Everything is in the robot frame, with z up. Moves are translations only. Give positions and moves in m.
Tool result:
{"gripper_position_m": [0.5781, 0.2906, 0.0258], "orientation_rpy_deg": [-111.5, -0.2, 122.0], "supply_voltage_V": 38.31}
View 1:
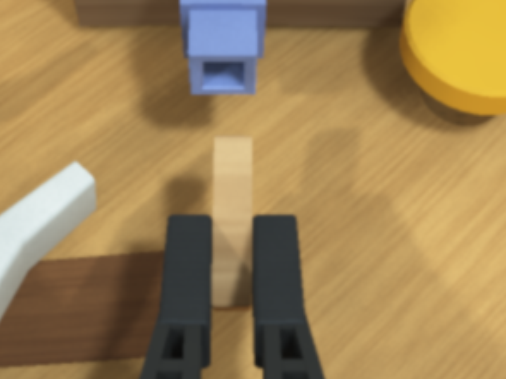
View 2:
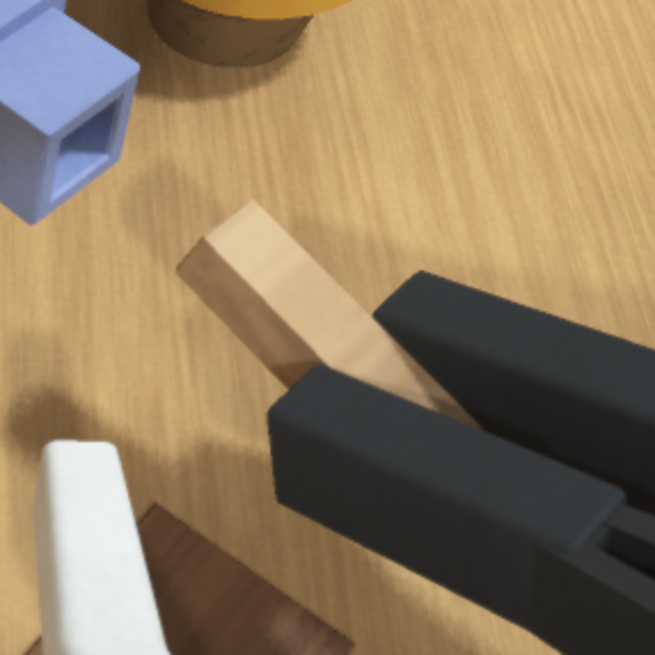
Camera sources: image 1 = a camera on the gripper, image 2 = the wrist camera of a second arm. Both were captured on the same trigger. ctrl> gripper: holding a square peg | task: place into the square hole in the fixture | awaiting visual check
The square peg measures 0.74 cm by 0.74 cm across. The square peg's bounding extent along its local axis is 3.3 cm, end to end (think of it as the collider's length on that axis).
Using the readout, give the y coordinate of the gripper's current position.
0.2906
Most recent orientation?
[-111.5, -0.2, 122.0]
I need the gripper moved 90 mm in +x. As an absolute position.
[0.6681, 0.2906, 0.0258]
